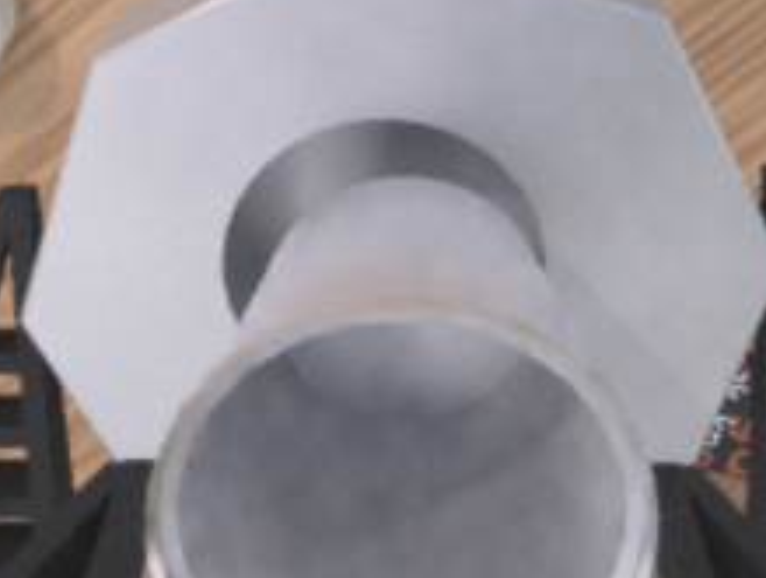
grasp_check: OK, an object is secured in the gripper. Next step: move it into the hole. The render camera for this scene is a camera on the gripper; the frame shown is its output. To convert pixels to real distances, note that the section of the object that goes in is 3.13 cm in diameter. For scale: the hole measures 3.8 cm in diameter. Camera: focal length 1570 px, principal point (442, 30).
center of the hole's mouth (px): (383, 268)
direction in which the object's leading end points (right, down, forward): [-0.02, -0.33, 0.94]
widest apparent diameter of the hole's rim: 323 px
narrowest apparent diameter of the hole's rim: 287 px
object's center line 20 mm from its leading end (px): (403, 401)
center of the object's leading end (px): (404, 302)
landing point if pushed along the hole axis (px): (405, 269)
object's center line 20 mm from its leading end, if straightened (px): (403, 401)
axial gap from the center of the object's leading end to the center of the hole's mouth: 7.9 mm
